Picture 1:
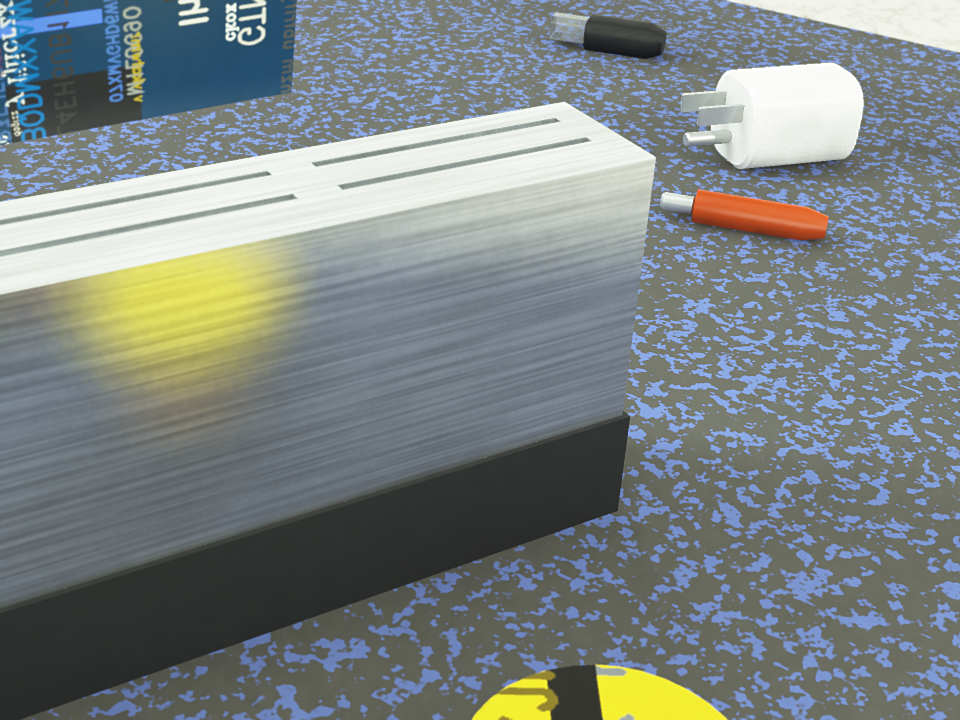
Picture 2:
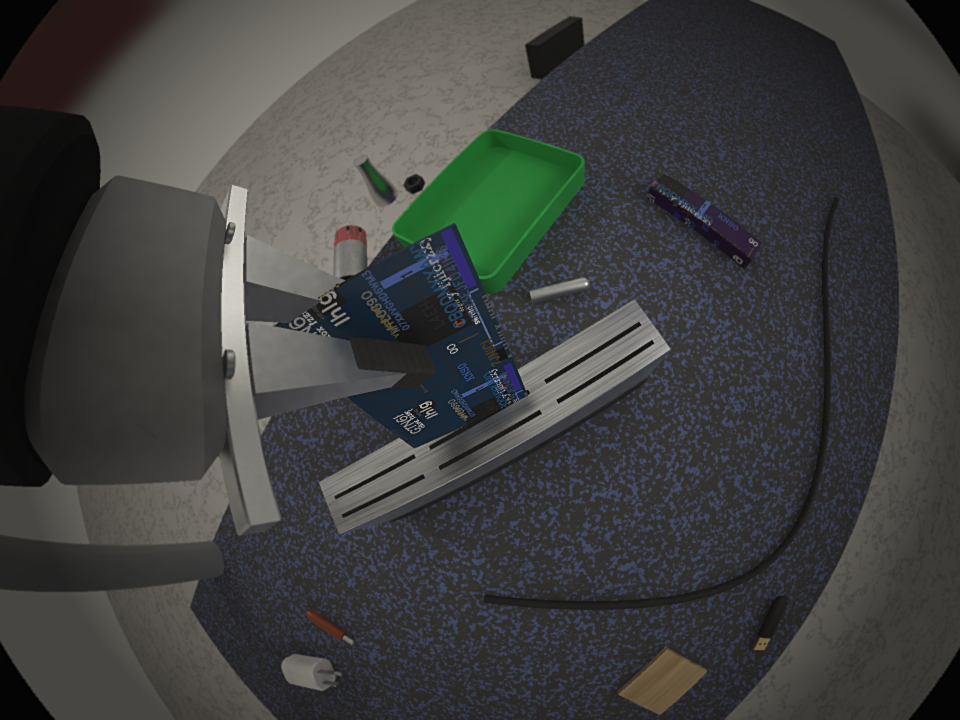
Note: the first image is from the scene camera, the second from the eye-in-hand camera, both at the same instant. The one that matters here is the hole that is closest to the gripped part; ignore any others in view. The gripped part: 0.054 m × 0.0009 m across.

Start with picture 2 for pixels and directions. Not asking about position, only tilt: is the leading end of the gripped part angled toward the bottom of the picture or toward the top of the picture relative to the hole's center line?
down
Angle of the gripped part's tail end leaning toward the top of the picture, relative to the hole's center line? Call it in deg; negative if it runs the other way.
14
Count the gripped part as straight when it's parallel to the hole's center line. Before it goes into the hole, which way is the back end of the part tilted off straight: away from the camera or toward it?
The back end is tilted 11° away from the camera.
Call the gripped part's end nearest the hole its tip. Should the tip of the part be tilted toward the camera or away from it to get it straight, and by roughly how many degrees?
Away from the camera, 11°
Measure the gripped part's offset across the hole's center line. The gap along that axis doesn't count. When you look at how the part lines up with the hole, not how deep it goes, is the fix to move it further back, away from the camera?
Yes
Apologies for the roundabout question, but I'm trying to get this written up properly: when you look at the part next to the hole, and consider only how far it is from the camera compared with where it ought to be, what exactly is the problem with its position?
It's too close to the camera
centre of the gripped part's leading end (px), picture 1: [135, 119]
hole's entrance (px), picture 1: [145, 225]
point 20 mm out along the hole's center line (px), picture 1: [137, 113]
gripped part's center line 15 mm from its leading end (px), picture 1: [132, 44]
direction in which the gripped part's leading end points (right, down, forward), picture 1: [-0.14, 0.66, 0.74]
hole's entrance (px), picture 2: [478, 420]
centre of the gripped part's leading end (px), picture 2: [469, 422]
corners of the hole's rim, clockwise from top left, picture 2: [428, 445], [527, 389], [530, 393], [430, 449]
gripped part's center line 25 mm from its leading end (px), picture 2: [447, 395]
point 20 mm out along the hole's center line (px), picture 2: [466, 415]
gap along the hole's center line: 18 mm
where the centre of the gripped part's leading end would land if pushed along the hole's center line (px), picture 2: [479, 426]
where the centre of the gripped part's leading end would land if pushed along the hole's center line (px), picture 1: [143, 217]
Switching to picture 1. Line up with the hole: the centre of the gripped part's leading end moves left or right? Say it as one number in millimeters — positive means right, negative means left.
0
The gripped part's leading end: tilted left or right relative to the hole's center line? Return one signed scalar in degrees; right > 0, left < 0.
-1
